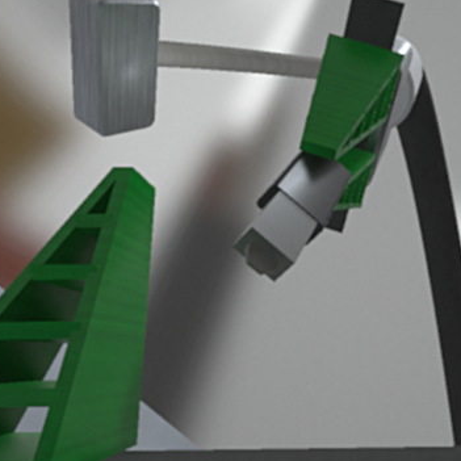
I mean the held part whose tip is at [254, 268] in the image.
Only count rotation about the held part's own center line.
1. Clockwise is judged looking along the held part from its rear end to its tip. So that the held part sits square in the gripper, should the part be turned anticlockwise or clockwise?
Clockwise

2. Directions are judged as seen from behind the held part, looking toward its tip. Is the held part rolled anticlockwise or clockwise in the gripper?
Anticlockwise
